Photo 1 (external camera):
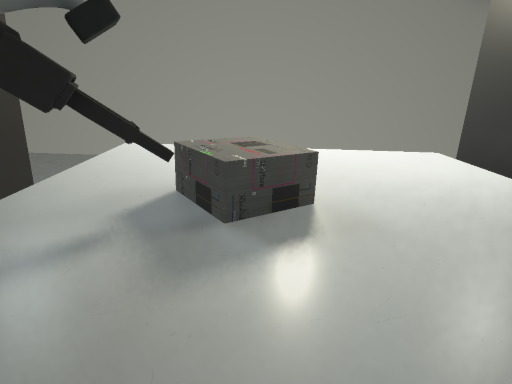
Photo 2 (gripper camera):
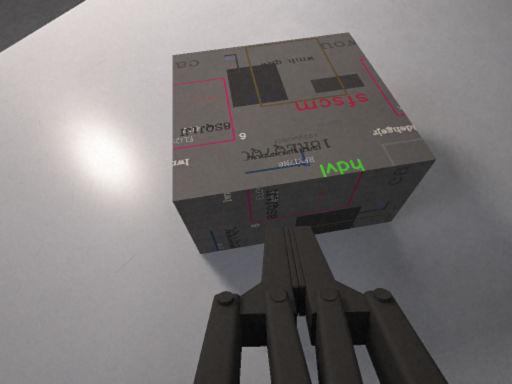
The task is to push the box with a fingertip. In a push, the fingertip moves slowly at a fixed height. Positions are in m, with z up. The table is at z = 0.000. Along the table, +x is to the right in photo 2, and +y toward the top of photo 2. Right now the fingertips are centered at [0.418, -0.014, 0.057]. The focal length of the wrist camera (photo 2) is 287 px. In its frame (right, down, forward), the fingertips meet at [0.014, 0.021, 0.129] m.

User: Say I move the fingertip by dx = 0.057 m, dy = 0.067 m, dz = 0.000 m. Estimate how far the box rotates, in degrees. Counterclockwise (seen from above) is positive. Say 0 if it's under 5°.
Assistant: 25

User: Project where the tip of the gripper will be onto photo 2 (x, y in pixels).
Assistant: [380, 129]
